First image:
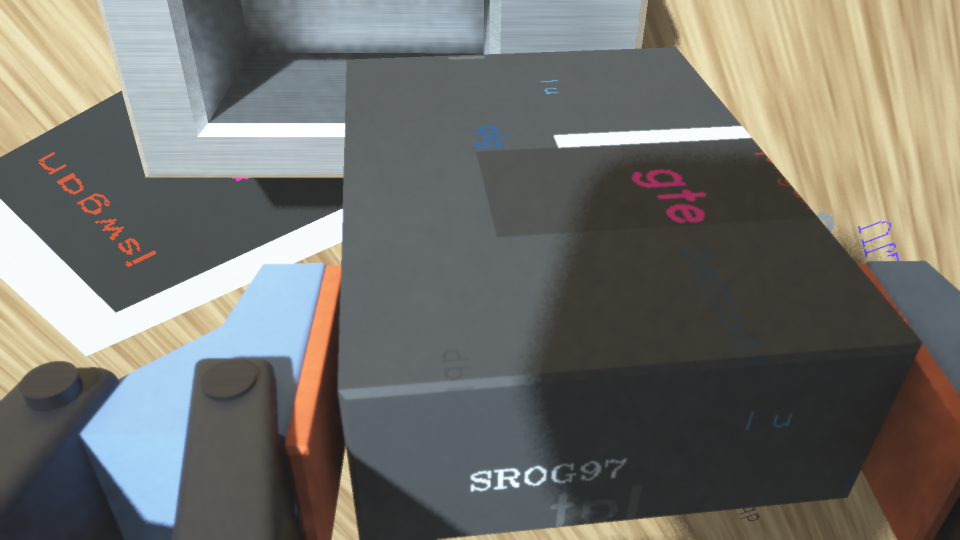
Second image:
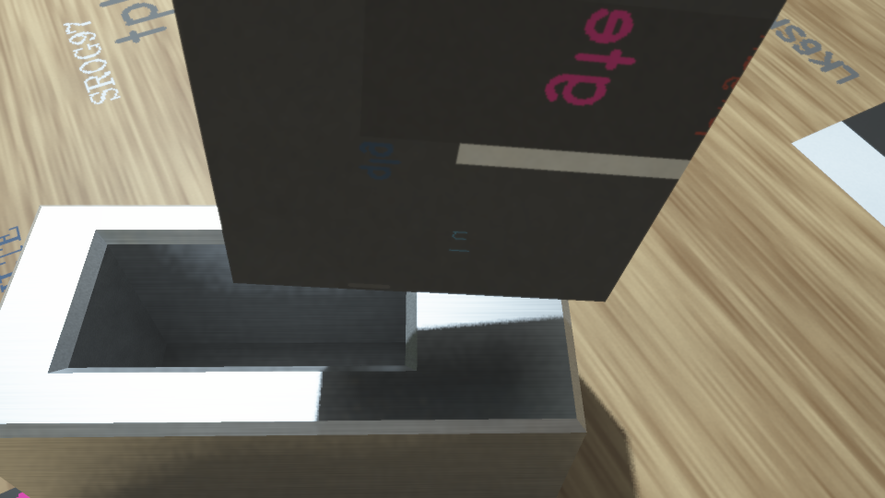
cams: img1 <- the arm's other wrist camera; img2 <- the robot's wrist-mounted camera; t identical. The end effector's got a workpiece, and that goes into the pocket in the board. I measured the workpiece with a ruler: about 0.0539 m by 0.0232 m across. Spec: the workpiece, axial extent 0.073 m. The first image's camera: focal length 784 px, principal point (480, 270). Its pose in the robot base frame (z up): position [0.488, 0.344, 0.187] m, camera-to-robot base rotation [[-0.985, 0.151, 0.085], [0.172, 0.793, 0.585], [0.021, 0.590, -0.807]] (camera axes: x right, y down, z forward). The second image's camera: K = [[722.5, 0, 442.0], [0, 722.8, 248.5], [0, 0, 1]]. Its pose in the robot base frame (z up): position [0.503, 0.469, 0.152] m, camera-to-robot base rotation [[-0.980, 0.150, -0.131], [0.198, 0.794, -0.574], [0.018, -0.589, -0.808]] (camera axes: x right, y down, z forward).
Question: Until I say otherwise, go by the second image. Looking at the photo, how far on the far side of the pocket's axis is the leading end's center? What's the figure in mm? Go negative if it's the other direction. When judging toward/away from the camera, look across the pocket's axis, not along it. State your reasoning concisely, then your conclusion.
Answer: The second image: leading end at (424, 230), pocket at (246, 295)
The first image: leading end at (511, 116), pocket at (341, 66)
Let g be the gap along the axis, d the offset away from the second image's camera, and s the offset to the right in the second image
s ≈ 30.4 mm
In the second image it looks 0.1 mm out along the axis: 0.57 g + 0.8 d - 0.16 s = 0.1
In the first image it looks -2.0 mm out along the axis: 0.39 g - 0.76 d - 0.52 s = -2.0
Solving: g = 19.9 mm, d = -8.0 mm
Final answer: -8.0
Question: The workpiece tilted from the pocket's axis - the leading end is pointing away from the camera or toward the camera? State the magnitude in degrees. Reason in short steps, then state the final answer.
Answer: Leading end at (424, 230)
30 mm back along its center line: (449, 83)
If it were straight, that would be at (423, 78)
The difference has a component of 8.2 px toward the camera
At about 5.78 px/mm, that's 8.2 / 5.78 = 1.4 mm
Its back end leans asin(1.4 / 30) = 3° that way, so its leading end points away from the camera
Final answer: Away, 3°
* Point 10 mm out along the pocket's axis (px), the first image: (334, 87)
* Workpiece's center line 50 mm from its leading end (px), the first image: (575, 304)
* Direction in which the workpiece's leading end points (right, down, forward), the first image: [-0.12, -0.61, 0.79]
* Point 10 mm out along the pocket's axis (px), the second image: (233, 263)
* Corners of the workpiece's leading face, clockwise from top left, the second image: (259, 164), (581, 186), (599, 300), (238, 281)
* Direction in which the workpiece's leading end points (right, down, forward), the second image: [-0.12, 0.57, 0.82]
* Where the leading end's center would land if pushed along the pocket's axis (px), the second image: (424, 299)
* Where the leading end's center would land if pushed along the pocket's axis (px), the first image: (506, 71)
